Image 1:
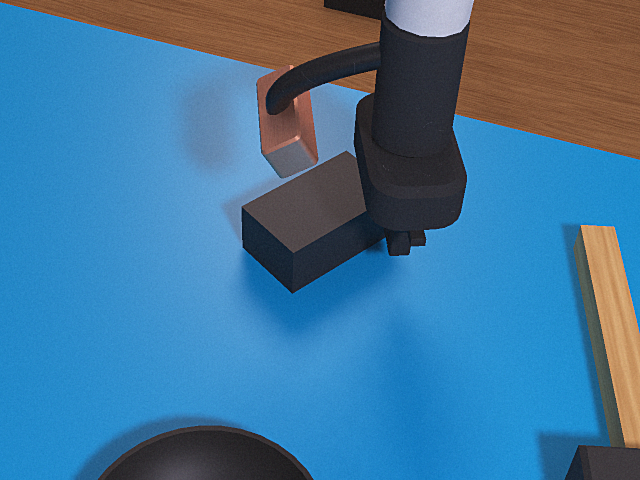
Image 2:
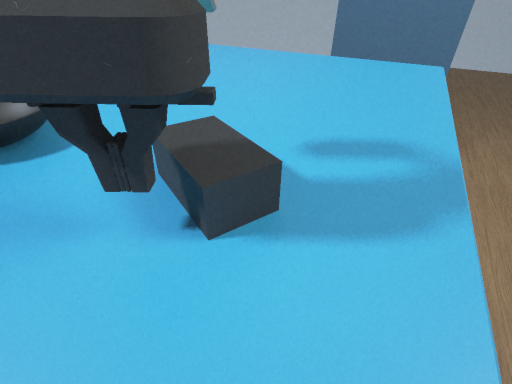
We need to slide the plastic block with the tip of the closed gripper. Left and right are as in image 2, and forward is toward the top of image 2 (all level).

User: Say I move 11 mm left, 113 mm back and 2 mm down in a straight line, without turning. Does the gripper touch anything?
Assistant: No.
